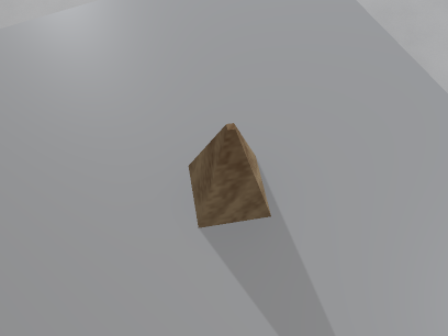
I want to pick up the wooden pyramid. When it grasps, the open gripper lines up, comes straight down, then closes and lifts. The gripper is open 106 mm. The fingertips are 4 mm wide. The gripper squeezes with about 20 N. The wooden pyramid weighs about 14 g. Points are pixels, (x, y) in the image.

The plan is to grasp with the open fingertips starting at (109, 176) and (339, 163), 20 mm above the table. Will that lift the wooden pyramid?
Yes.
